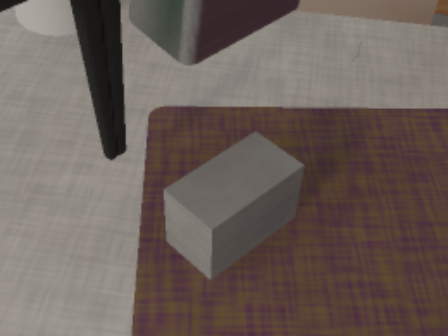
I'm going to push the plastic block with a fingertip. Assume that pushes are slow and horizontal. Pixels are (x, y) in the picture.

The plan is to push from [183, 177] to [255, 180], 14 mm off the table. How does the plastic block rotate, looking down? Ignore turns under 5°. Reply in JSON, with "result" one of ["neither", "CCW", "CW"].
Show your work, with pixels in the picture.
In the picture, it goes mostly right.
The center of mass is at [233, 204].
The push's line passes above the center of mass.
Pushing right, above the center of mass, turns it clockwise.
Answer: {"result": "CW"}
